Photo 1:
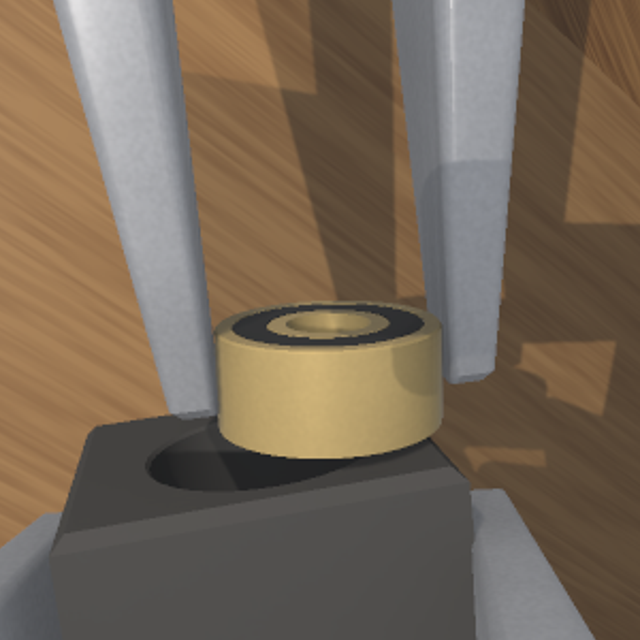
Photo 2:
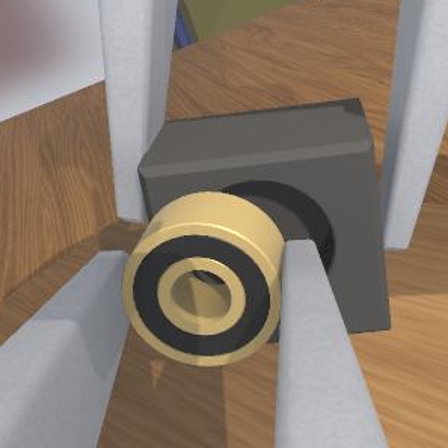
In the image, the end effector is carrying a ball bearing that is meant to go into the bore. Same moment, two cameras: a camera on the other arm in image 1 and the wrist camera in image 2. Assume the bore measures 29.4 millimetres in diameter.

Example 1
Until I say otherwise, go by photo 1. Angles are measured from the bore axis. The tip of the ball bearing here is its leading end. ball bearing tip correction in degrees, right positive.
5
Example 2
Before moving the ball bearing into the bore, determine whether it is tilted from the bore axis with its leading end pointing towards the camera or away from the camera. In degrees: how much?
away, 2 deg
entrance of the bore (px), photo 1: (264, 445)
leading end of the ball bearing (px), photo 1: (331, 417)
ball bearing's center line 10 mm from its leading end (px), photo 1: (329, 343)
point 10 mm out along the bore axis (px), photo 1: (255, 371)
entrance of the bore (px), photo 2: (260, 249)
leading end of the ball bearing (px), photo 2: (214, 260)
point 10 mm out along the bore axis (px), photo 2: (258, 278)
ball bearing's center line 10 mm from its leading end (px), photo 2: (204, 288)
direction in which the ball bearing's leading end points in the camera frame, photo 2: [0.07, -0.27, 0.96]
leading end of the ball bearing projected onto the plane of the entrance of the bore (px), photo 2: (215, 253)
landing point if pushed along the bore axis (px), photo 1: (333, 435)
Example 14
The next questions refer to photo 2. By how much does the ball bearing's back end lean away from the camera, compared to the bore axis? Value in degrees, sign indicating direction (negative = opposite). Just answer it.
-1
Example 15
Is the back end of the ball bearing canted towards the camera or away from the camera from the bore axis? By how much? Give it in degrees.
towards, 1 deg
